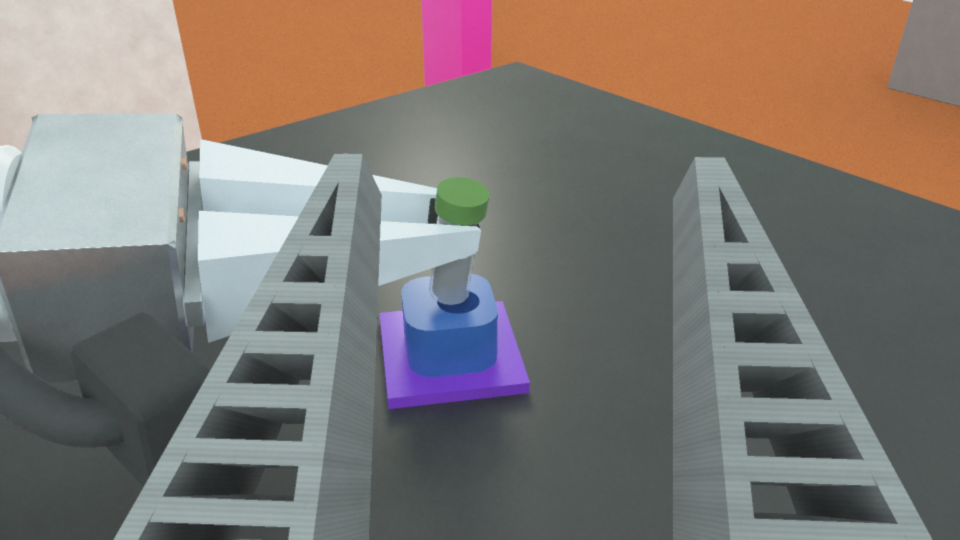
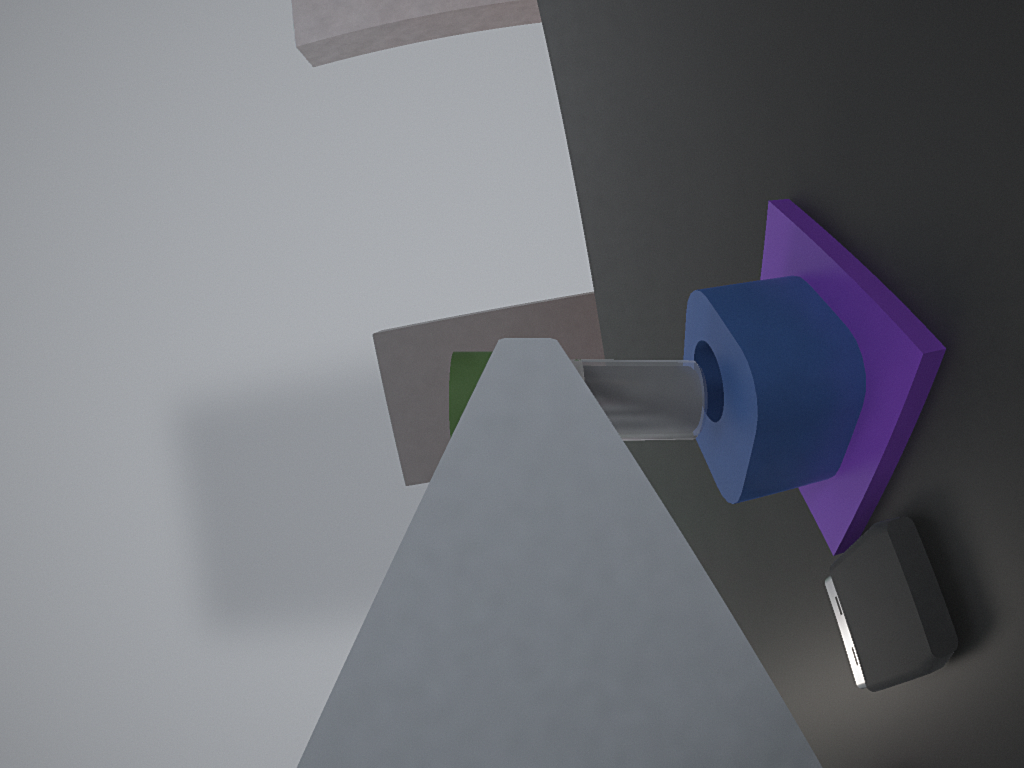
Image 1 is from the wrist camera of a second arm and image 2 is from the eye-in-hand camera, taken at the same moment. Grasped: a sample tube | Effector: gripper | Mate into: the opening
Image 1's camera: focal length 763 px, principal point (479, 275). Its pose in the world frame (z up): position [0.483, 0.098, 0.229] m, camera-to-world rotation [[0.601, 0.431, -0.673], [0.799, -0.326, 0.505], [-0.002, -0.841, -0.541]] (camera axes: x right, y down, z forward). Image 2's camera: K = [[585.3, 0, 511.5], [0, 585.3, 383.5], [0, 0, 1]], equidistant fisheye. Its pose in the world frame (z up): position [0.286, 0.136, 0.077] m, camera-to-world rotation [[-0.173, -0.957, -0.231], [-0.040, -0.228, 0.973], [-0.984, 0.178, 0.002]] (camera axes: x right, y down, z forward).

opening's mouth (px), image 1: (458, 301)
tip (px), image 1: (448, 292)
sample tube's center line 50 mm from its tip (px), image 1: (461, 201)
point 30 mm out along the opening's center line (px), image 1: (457, 244)
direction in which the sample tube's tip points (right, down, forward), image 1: [-0.13, 0.77, 0.63]
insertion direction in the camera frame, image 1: [0.00, 0.84, 0.54]
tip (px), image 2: (696, 399)
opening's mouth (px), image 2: (708, 381)
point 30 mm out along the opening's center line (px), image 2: (583, 405)
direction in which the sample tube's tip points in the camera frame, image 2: [1.00, 0.00, 0.00]
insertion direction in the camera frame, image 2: [0.98, -0.18, 0.00]
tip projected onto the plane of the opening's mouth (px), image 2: (714, 396)
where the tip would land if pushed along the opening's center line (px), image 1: (448, 301)
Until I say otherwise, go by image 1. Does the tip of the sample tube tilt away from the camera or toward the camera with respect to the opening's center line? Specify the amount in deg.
away, 7.0°
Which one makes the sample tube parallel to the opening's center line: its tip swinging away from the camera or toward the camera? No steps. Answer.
toward
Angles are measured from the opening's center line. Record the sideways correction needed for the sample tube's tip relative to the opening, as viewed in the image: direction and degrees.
Right, 7.5°
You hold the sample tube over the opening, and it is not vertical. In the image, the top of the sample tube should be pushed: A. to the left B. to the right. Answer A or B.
A
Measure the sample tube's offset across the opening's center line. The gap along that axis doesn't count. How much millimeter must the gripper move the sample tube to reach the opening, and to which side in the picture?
4.3 mm to the right
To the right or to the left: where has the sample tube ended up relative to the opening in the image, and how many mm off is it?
To the left, 4.3 mm
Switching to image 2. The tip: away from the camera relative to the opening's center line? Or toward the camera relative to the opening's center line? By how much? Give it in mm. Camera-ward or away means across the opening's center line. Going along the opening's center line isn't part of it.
toward, 2.3 mm
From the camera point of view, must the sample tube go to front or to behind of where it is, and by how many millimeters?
To behind, 2.3 mm
